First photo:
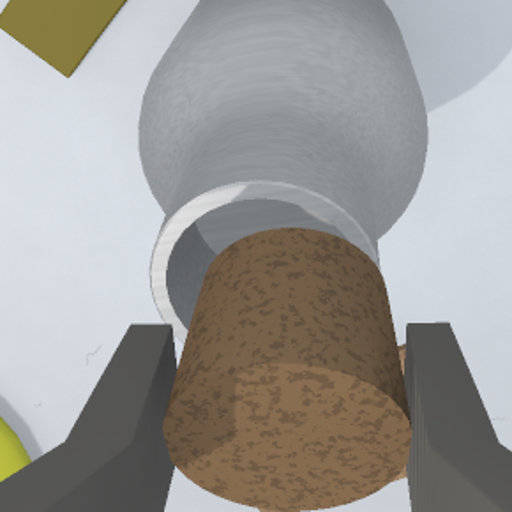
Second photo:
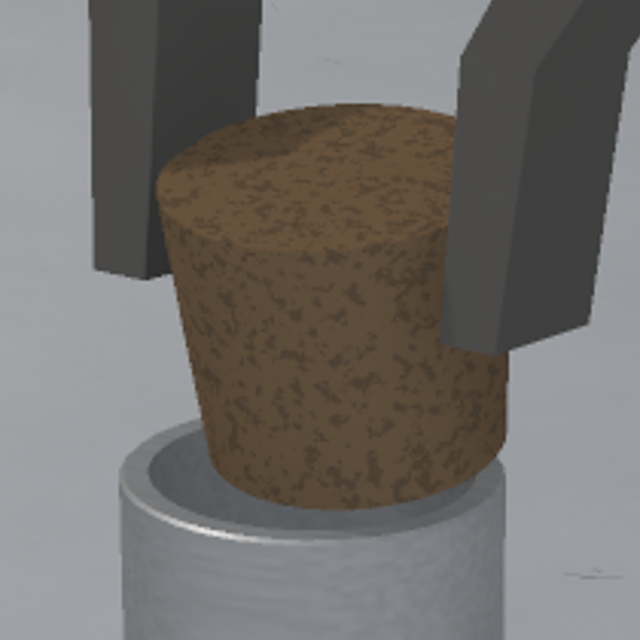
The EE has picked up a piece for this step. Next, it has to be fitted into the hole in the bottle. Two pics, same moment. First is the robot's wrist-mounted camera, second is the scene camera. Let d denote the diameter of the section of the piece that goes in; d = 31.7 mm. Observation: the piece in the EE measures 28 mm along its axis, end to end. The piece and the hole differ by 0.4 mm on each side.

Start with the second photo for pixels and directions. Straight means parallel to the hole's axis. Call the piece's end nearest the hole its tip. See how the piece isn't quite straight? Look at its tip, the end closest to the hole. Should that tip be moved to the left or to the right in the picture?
Left
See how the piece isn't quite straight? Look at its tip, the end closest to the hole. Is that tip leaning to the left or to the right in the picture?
Right
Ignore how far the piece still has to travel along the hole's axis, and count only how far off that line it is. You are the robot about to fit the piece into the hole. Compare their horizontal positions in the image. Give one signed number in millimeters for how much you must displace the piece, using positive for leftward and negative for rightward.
+4 mm
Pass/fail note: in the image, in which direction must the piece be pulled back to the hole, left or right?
Left
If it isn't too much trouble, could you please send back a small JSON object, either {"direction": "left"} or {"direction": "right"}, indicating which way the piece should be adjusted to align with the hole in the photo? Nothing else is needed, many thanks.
{"direction": "left"}
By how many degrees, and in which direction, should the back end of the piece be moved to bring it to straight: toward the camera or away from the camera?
7°, away from the camera
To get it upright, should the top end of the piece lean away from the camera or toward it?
away
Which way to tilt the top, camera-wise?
Away from the camera.
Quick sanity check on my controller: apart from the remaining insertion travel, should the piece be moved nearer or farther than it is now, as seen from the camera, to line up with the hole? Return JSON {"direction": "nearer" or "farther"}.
{"direction": "farther"}
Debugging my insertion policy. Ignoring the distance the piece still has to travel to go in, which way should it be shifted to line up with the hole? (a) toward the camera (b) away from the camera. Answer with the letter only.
b
